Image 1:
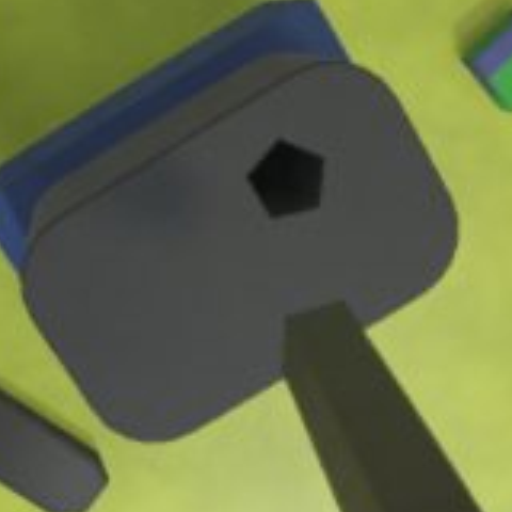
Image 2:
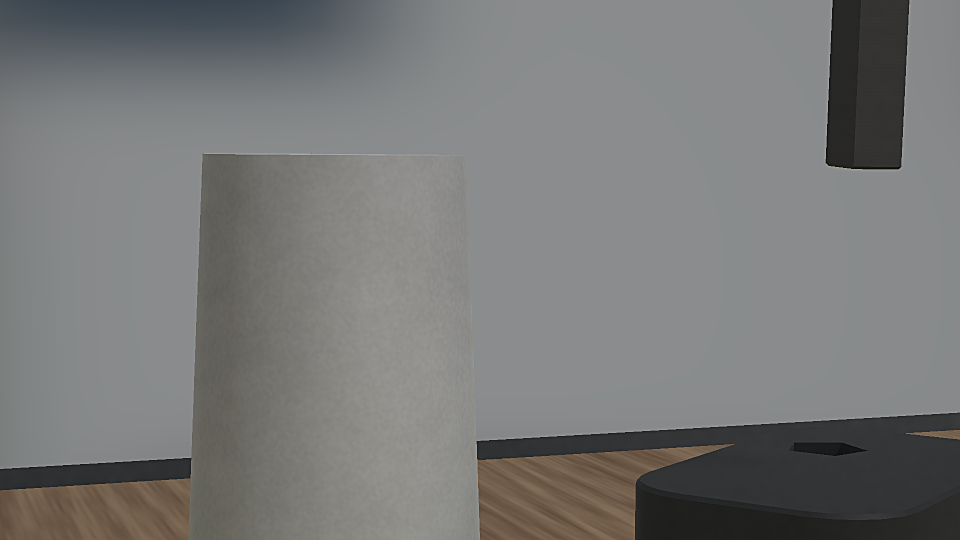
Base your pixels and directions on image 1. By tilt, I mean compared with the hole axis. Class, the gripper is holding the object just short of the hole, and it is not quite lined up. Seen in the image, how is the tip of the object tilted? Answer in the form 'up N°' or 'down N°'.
up 3°

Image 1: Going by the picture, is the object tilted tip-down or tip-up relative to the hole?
tip-up

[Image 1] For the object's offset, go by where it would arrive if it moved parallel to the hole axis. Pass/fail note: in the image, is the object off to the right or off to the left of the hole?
Off to the left

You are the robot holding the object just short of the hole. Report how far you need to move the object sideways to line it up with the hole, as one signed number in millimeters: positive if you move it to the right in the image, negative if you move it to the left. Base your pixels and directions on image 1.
+3.1 mm

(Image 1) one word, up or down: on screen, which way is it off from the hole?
down
